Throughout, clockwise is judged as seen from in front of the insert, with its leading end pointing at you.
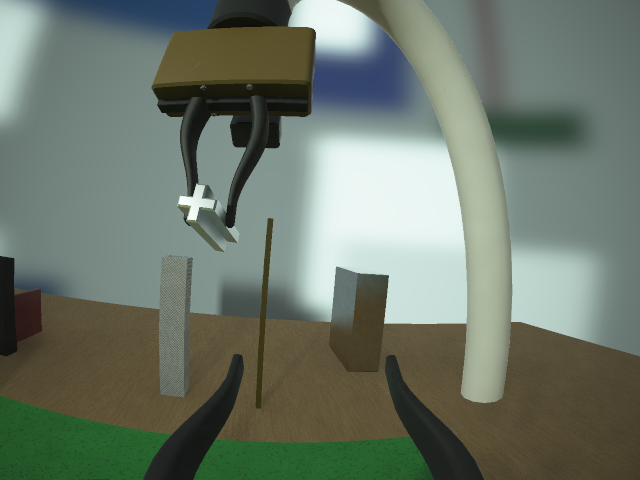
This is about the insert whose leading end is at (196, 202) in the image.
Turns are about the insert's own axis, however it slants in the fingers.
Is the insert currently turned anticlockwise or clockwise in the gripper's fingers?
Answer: Clockwise
